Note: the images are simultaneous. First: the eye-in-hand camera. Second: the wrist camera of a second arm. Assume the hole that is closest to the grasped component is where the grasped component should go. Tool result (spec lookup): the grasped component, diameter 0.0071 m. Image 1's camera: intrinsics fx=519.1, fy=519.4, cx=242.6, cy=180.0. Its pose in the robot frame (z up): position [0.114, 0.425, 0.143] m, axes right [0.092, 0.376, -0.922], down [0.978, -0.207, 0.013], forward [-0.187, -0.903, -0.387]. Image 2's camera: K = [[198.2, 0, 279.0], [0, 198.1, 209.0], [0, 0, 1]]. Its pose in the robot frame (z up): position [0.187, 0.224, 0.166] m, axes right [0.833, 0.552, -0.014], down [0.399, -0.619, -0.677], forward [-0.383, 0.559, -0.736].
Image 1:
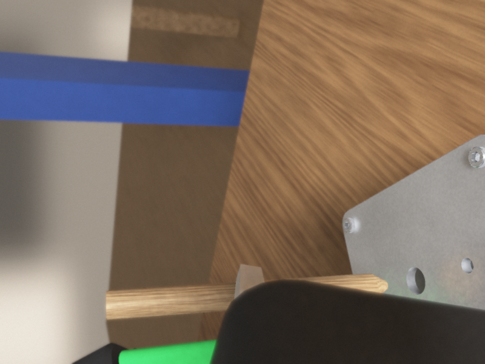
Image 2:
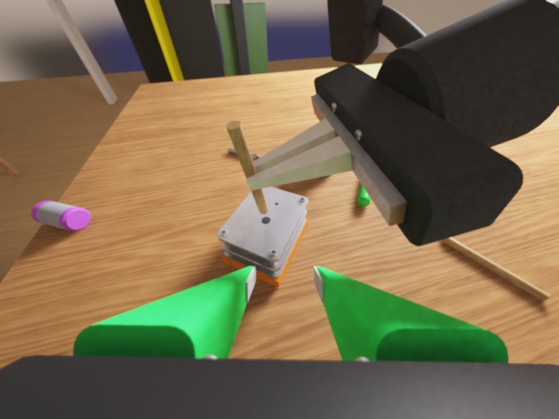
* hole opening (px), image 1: [415, 280]
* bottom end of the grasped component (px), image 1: [385, 285]
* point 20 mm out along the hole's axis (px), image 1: [357, 287]
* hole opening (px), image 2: [265, 220]
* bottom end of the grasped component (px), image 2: [264, 213]
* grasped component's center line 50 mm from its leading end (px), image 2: [247, 165]
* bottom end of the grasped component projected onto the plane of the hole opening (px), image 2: [265, 221]
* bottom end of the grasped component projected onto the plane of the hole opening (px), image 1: [413, 282]

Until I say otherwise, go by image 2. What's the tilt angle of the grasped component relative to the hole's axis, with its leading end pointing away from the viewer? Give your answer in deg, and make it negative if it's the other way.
7

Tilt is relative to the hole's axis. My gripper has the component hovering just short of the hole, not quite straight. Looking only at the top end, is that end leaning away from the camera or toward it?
Toward the camera.

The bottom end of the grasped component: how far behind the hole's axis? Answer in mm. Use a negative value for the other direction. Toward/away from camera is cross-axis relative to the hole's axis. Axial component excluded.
-1.0

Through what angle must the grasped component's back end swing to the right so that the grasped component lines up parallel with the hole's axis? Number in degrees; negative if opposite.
8

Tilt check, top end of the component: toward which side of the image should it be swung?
Right

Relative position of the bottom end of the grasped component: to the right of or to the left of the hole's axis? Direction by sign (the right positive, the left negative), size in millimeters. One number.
-0.4

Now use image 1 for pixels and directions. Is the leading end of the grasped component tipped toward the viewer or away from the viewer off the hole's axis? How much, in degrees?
toward, 10 deg

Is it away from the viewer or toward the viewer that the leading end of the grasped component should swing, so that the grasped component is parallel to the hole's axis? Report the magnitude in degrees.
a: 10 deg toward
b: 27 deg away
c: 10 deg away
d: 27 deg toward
c
